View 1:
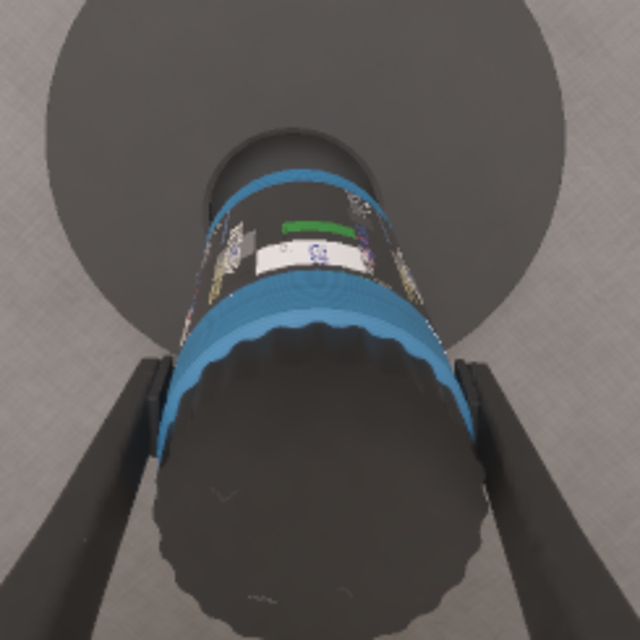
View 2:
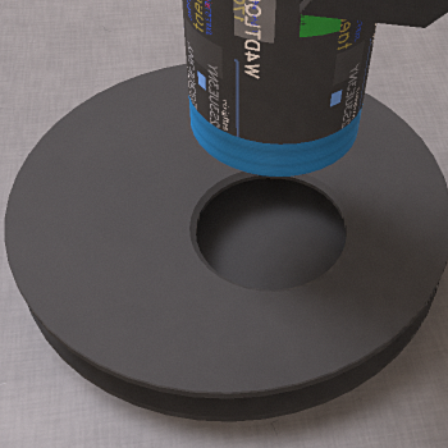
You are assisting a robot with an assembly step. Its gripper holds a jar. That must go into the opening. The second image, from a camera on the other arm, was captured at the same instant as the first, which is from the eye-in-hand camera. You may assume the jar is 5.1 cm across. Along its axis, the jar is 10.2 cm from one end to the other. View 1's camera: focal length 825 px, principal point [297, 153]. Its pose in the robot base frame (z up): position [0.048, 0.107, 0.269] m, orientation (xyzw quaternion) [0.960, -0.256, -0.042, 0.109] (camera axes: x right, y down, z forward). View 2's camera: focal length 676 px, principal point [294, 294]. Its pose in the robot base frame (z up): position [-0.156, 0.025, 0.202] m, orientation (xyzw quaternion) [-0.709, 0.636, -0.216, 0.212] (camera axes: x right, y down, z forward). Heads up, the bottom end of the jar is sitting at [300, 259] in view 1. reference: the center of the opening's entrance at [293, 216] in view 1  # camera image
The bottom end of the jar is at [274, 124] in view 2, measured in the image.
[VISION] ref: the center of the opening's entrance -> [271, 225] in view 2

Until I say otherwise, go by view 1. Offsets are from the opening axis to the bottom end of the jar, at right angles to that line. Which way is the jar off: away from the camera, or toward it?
toward
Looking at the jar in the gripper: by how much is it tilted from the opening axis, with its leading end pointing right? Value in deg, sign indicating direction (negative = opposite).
-3
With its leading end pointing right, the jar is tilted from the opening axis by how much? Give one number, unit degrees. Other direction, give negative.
-3
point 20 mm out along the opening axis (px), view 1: [290, 237]
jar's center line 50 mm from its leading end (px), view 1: [307, 346]
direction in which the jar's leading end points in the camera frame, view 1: [-0.03, -0.23, 0.97]
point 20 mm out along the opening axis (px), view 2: [272, 185]
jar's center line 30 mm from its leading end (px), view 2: [279, 34]
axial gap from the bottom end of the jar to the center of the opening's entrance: 42.7 mm
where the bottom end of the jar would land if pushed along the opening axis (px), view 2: [273, 217]
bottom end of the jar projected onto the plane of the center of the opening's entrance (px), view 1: [303, 211]
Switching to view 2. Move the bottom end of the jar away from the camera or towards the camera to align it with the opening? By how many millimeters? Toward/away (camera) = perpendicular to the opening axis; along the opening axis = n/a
towards, 3.7 mm
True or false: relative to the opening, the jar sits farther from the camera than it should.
True
